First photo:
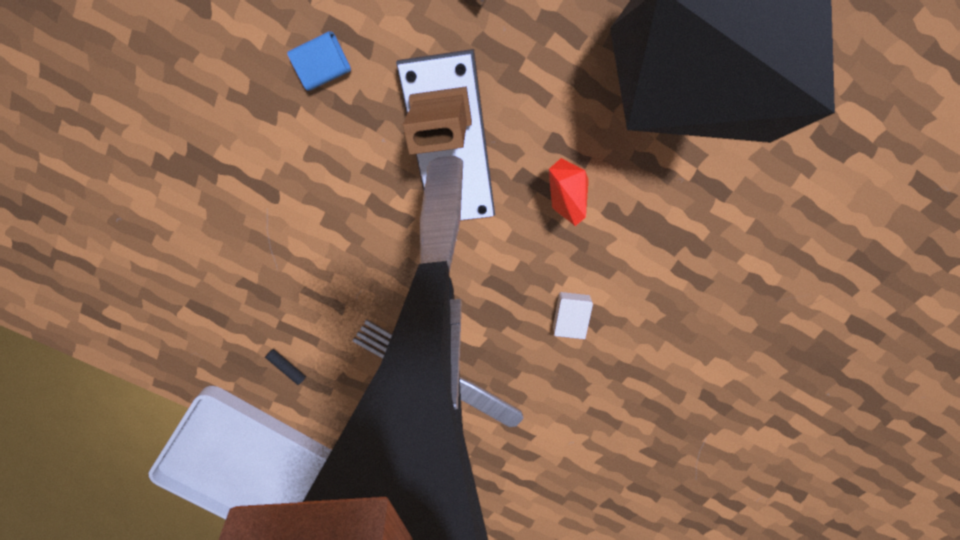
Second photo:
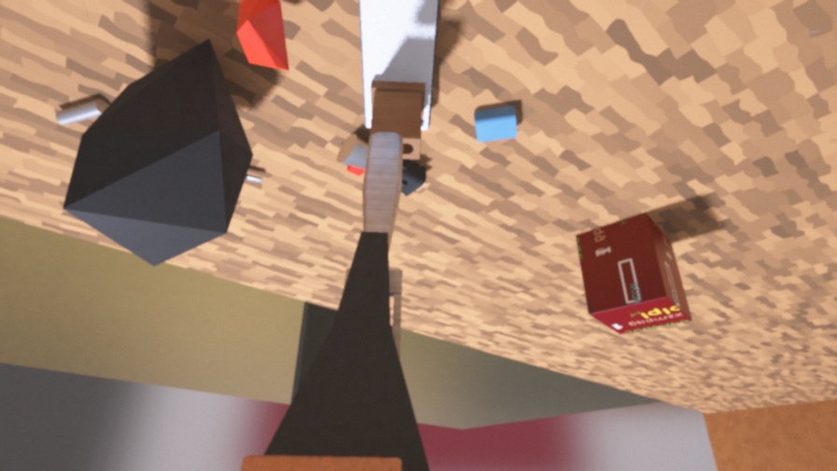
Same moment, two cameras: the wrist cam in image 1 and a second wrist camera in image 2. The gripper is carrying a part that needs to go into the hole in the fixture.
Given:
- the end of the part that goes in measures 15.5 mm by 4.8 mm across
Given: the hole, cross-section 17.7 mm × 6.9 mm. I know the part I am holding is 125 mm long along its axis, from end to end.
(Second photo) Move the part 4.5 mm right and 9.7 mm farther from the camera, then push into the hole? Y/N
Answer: No. Tilt the part's tail end 9° farther from the camera, pivoting on its leading end. Then make that move, and guide it straight in.
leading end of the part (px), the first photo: (446, 159)
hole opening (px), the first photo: (433, 136)
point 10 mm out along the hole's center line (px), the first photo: (430, 145)
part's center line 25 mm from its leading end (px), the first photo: (443, 191)
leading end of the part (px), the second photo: (386, 134)
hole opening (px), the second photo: (395, 148)
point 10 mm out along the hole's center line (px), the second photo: (394, 162)
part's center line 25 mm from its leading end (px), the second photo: (384, 165)
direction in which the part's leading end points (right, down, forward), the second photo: [0.00, -0.68, 0.74]
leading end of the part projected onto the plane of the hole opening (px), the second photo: (386, 131)
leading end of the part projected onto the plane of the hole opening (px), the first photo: (446, 157)
